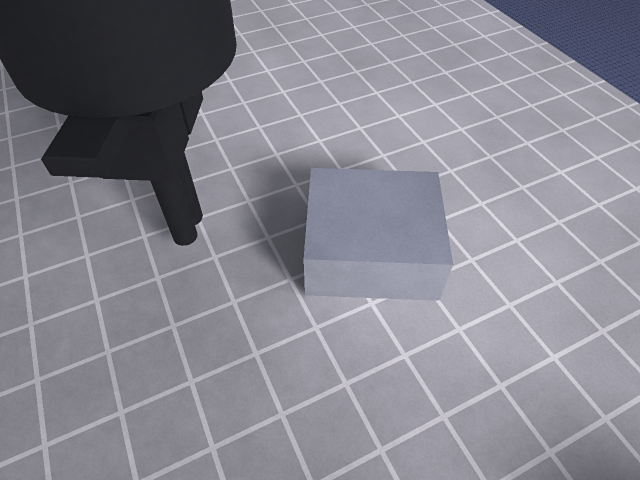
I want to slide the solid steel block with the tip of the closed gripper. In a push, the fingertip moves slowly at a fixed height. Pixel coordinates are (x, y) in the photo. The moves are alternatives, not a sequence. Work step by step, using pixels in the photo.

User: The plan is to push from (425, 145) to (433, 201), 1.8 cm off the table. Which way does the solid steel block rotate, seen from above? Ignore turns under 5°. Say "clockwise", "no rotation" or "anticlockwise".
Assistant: Center of mass: (373, 232)
Looking along the push, its line passes 2.4 cm left of the center of mass.
Pushing on the left turns it clockwise.
Answer: clockwise

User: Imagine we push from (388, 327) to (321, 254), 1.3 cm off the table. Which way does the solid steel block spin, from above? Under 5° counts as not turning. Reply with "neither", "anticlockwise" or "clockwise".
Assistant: Center of mass: (373, 232)
Looking along the push, its line passes 2.3 cm left of the center of mass.
Pushing on the left turns it clockwise.
Answer: clockwise

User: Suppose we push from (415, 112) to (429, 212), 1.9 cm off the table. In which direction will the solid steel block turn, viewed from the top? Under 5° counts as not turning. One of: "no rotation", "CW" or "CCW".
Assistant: Center of mass: (373, 232)
Looking along the push, its line passes 2.1 cm left of the center of mass.
Pushing on the left turns it clockwise.
Answer: CW
